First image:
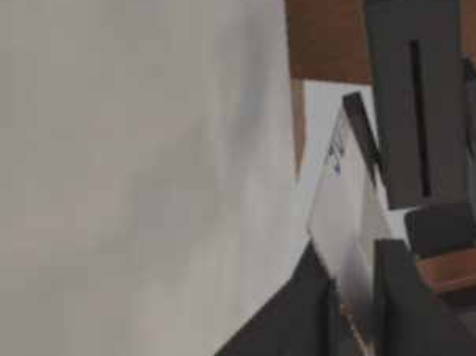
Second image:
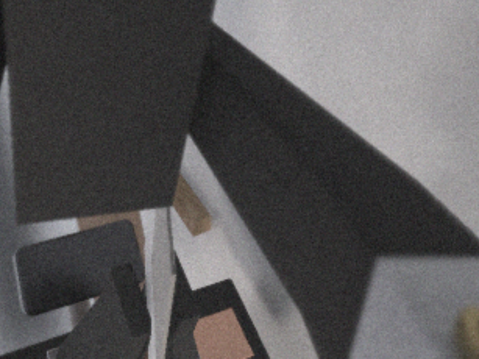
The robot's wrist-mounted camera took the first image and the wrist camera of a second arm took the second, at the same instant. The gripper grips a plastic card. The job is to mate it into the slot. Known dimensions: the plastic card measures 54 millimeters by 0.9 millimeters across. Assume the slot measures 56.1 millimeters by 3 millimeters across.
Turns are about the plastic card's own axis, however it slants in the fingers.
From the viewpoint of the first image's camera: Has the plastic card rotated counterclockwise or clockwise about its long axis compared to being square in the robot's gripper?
Counterclockwise
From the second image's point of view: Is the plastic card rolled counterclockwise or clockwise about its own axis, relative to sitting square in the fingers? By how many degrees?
21.2° clockwise
